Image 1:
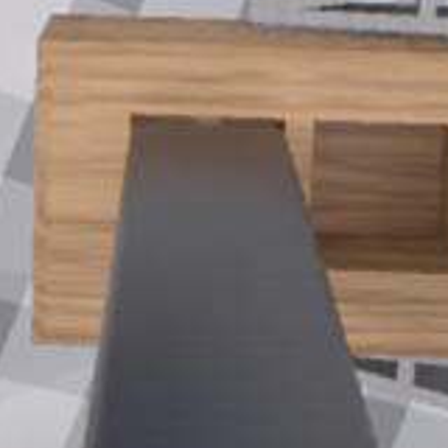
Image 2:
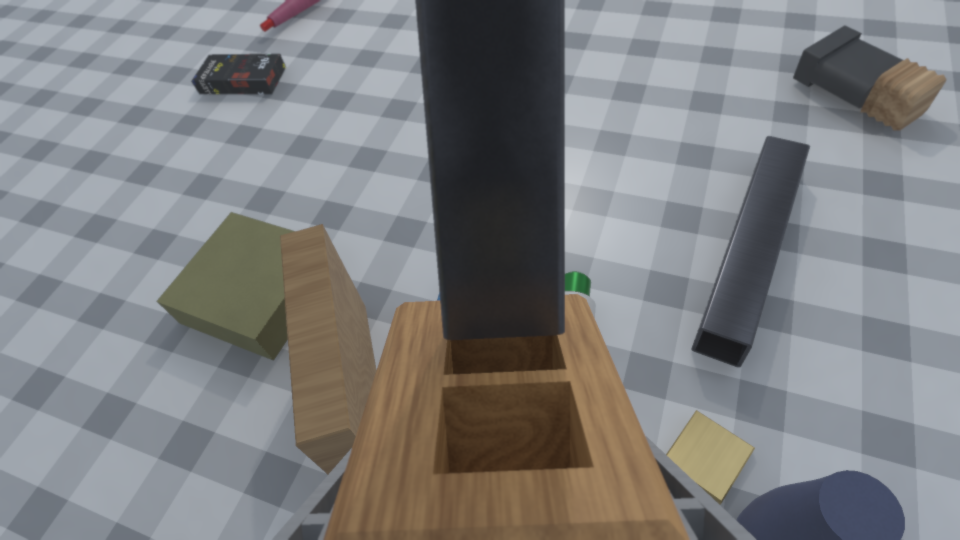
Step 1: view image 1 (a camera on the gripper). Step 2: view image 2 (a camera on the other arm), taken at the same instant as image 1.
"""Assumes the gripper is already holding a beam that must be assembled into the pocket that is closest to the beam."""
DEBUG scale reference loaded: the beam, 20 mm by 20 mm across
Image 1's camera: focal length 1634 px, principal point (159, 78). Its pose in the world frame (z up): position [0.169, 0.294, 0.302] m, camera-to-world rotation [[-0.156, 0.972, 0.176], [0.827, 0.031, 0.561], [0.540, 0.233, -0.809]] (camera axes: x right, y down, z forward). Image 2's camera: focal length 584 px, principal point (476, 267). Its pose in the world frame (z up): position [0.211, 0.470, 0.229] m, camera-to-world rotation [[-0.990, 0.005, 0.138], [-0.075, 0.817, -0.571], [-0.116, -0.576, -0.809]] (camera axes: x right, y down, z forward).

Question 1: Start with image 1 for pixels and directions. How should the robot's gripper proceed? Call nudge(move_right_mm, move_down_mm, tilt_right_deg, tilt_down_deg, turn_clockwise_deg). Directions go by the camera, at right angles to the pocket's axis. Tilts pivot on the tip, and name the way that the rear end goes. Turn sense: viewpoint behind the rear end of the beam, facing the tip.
nudge(0.0, 0.1, 0, 0, 0)
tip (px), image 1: (206, 202)
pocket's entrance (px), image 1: (205, 191)
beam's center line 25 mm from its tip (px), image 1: (209, 258)
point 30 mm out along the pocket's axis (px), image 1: (208, 256)
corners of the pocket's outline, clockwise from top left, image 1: (130, 113), (286, 118), (279, 269), (125, 263)
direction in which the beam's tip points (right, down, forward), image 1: [0.01, -0.18, 0.98]
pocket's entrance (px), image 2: (502, 342)
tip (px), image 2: (501, 311)
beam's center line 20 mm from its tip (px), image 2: (497, 201)
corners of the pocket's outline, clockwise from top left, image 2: (449, 320), (552, 316), (566, 369), (443, 375)
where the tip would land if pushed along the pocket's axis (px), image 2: (503, 342)
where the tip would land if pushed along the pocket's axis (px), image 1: (205, 190)
